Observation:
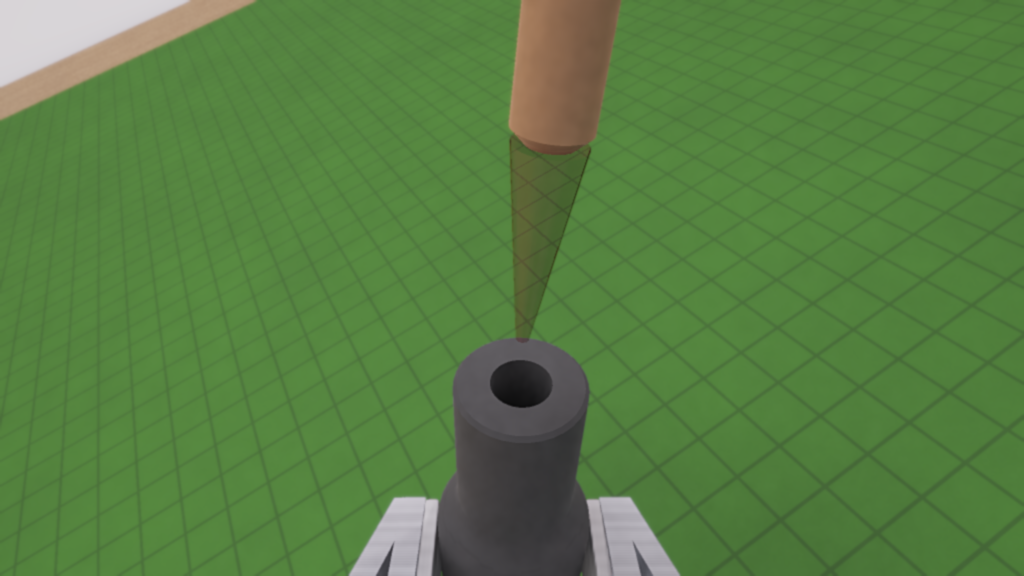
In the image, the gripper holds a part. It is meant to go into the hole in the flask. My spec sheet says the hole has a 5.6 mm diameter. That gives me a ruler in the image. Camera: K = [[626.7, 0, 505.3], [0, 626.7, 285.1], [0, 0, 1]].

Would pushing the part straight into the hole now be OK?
No. Tilt the part's back end 4° left and 6° towards the camera, pivoting on its tip. Shift the part 3.6 mm away from the camera. Then guide it straight in.
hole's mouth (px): (521, 383)
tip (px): (522, 338)
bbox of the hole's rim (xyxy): [489, 360, 552, 407]
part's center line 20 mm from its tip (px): (560, 71)
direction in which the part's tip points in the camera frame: [-0.10, 0.82, 0.56]
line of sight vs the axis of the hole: 41°
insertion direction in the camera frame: [-0.02, 0.77, 0.64]
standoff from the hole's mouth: 9.1 mm
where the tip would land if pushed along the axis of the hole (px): (518, 414)
